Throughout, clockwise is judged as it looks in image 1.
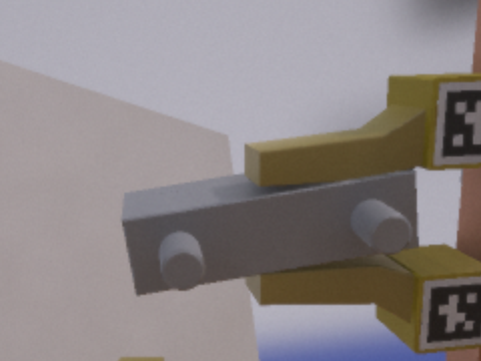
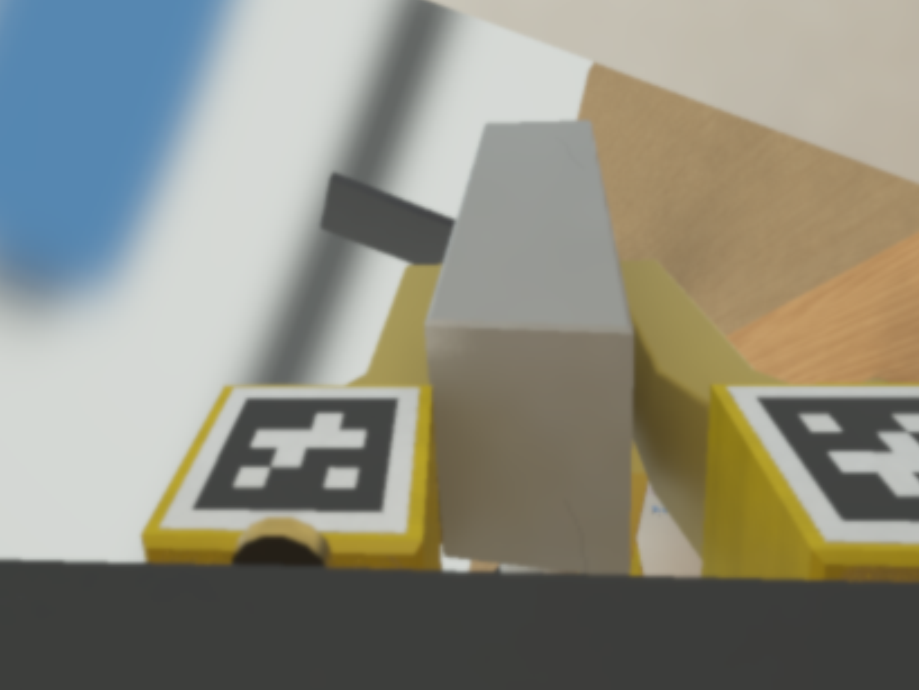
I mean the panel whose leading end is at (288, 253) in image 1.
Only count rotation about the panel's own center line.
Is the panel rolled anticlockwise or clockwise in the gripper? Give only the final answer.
Anticlockwise
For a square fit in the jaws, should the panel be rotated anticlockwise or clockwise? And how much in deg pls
Clockwise, 7°
